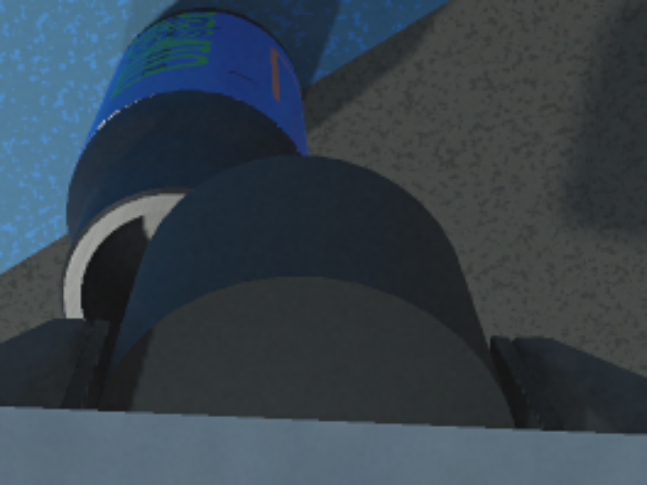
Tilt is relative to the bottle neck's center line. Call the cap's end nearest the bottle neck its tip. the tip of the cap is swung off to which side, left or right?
right

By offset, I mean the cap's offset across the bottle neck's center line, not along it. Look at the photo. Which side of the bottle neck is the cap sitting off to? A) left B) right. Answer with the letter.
B

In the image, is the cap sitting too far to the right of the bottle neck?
Yes

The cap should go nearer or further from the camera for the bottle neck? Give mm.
Further, 8.9 mm.
